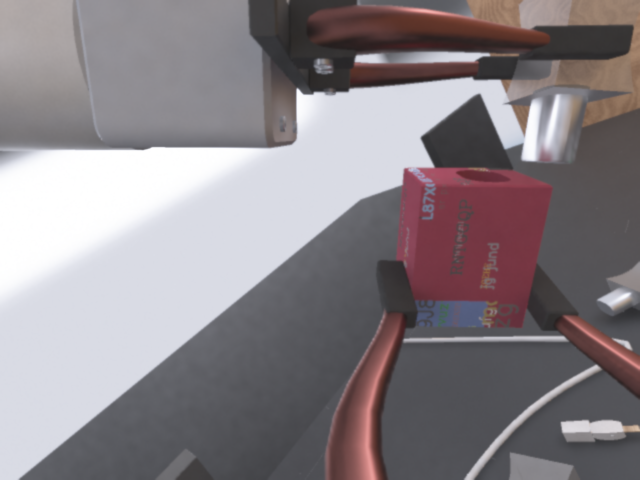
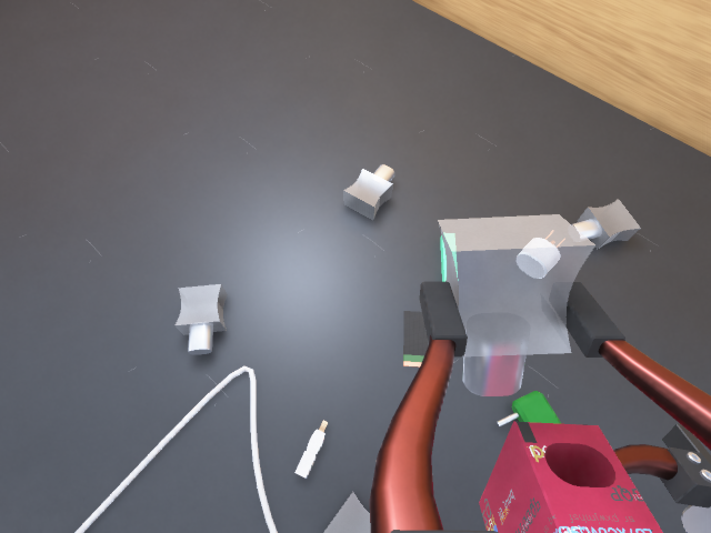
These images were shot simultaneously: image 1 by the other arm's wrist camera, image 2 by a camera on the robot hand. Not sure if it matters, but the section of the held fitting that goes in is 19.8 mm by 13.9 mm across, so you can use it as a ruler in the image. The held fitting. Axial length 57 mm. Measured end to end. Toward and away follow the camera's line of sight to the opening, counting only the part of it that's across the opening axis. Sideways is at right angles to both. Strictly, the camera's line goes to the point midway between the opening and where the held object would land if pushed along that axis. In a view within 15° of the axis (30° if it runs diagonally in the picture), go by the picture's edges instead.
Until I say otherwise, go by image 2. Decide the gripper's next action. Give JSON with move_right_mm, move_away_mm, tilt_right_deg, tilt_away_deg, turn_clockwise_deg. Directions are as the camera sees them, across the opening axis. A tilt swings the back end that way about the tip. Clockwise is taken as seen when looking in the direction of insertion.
{"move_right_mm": 32.4, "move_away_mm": -12.3, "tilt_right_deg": 9, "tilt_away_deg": 2, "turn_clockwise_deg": -2}

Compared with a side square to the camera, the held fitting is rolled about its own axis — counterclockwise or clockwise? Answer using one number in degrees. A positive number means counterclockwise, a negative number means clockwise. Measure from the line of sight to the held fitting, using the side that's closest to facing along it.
20

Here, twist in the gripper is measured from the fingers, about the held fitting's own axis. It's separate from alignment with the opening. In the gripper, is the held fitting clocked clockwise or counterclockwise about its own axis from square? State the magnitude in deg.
0°
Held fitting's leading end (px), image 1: (546, 162)
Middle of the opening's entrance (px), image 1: (482, 175)
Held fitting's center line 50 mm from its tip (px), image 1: (576, 8)
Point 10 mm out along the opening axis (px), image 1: (486, 143)
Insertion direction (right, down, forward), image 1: [0.00, 0.94, 0.35]
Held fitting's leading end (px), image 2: (491, 382)
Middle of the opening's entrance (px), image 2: (579, 464)
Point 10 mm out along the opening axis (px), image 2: (592, 442)
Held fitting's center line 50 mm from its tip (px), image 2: (506, 253)
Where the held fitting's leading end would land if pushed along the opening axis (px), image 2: (490, 385)
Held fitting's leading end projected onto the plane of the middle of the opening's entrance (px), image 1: (545, 166)

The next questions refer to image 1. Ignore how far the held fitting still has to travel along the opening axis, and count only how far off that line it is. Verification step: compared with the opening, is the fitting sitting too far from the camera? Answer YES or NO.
YES

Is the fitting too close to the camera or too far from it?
Too far

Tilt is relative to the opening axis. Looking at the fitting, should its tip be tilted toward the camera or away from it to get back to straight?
away

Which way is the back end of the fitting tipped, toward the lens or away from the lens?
Away from the lens
